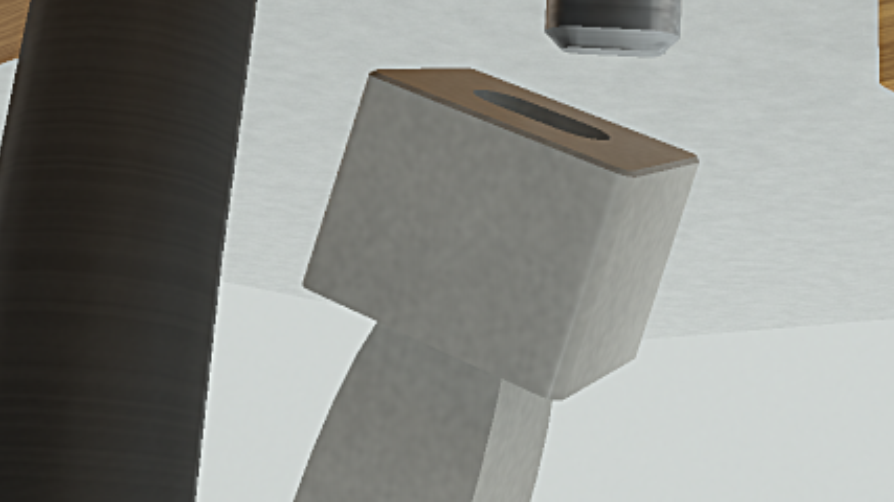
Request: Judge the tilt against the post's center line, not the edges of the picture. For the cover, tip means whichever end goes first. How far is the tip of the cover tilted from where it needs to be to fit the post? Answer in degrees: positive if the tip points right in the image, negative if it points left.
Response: +14°
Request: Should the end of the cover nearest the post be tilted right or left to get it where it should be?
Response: left
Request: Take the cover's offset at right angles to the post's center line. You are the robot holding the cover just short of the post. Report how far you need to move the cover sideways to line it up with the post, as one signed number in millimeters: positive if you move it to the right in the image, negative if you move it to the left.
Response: +4 mm
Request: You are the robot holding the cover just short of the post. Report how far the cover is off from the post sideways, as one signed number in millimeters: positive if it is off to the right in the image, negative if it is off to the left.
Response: -4 mm
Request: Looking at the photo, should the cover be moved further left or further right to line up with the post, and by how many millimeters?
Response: Further right, 4 mm
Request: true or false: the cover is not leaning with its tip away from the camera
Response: true
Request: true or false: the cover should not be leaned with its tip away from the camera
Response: false
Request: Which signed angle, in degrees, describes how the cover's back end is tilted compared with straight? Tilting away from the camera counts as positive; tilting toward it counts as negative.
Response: +18°
